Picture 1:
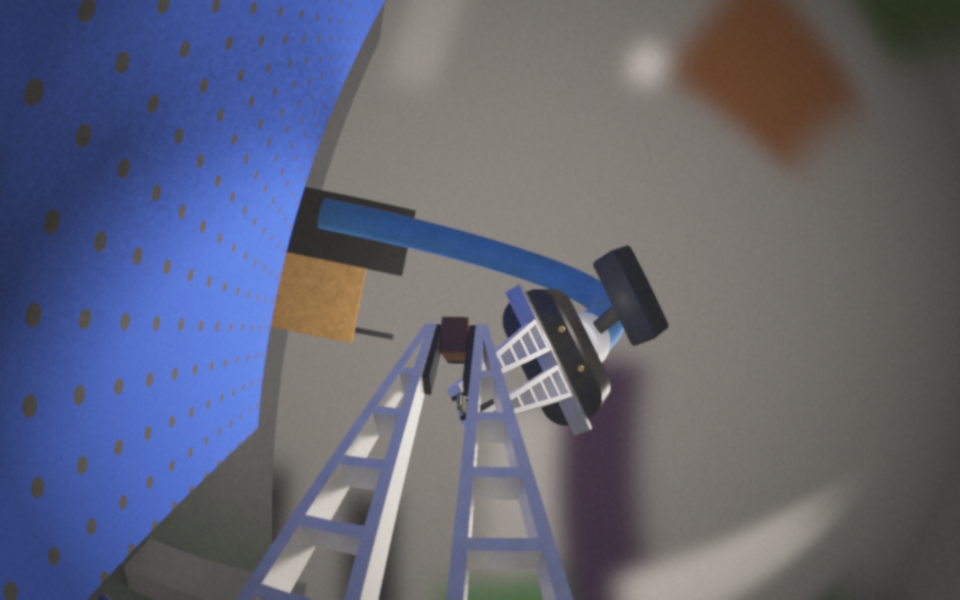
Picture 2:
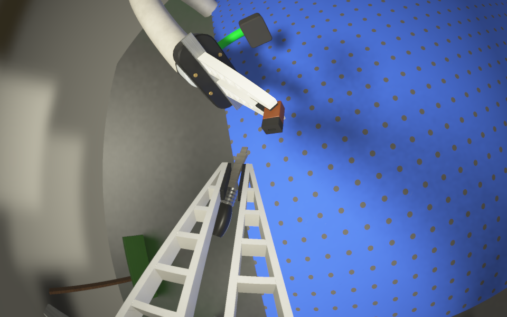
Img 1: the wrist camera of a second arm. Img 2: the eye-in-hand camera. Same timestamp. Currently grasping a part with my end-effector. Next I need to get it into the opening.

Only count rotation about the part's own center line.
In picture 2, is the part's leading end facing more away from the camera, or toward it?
Away
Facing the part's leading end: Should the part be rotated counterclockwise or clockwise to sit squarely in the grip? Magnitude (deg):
Counterclockwise, 26°
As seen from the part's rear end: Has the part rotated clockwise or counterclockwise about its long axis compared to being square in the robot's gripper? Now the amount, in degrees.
Counterclockwise, 26°
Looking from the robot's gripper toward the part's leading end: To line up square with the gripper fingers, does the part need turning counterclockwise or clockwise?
Clockwise
